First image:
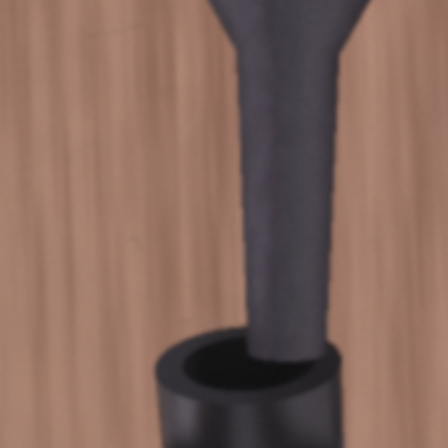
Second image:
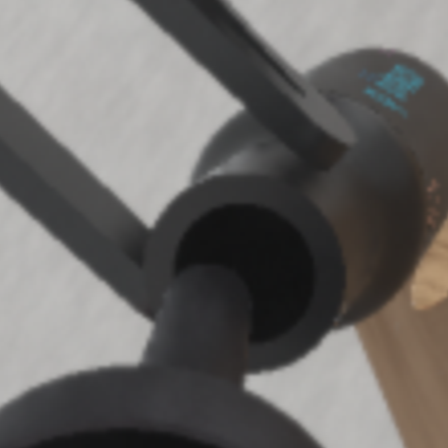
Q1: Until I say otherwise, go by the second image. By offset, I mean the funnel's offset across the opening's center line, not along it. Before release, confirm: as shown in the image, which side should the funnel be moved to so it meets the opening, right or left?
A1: Right

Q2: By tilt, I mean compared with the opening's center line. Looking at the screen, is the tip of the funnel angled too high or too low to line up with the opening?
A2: Too high

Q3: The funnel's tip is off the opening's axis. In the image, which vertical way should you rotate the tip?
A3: Down

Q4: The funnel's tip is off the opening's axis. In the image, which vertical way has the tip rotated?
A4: Up

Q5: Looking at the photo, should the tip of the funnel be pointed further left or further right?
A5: It should be pointed further right.

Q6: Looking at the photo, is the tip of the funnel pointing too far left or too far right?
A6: It's pointing too far left.

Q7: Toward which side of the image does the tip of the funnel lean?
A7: Left

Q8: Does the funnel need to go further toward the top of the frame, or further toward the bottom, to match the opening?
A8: Further toward the top

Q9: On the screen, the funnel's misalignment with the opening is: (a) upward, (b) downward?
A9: (b) downward
